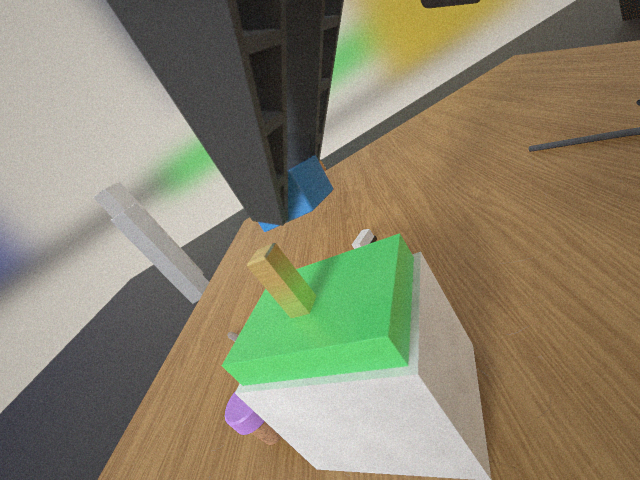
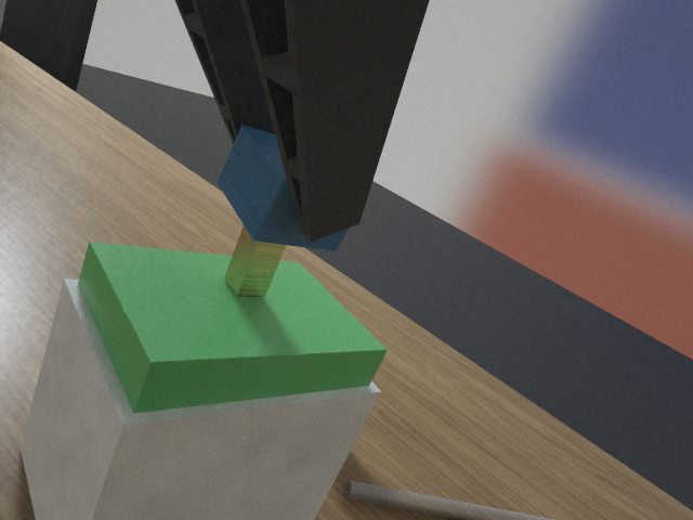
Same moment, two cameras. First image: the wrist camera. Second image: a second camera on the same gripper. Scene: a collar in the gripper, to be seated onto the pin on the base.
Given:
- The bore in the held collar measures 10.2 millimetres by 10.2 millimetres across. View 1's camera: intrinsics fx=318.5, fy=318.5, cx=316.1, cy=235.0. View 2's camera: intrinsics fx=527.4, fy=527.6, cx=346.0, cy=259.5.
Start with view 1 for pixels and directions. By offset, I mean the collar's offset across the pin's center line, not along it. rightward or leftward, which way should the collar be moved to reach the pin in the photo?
leftward

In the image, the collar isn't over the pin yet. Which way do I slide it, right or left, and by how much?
Left, 21.1 mm

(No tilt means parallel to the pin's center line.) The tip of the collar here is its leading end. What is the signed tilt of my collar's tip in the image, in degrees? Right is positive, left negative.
-6°

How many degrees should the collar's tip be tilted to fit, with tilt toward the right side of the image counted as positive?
6°

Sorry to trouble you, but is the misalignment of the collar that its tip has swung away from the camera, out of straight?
No

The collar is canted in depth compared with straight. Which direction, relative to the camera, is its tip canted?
Toward the camera

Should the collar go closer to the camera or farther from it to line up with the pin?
Closer

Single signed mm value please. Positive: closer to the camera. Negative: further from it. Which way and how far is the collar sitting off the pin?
-7.1
